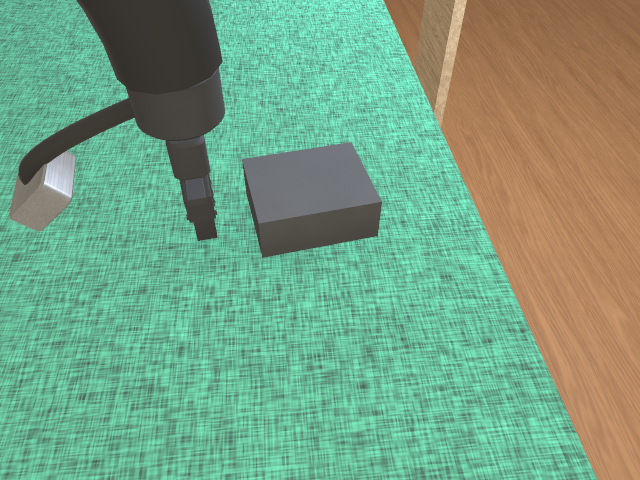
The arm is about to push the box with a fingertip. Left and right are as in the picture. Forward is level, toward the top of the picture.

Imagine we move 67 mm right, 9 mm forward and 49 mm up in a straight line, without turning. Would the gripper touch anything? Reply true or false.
true
